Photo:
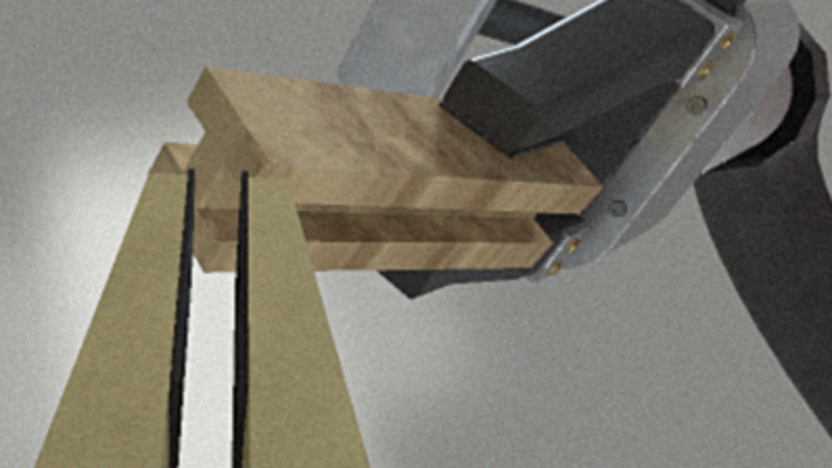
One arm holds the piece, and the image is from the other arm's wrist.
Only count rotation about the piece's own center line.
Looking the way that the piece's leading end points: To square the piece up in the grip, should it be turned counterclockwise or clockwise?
clockwise
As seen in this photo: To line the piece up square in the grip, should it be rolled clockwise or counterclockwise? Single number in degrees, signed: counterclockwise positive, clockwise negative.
6
